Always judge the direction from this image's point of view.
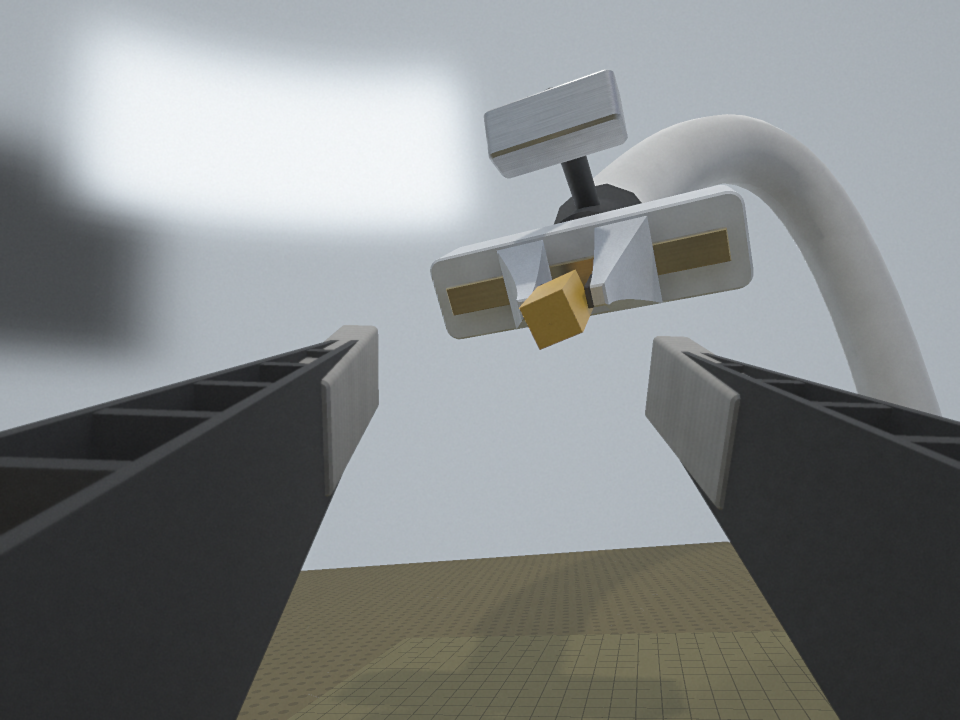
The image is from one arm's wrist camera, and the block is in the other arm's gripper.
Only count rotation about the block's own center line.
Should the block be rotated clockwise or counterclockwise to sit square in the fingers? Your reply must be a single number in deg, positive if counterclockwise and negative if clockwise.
-13
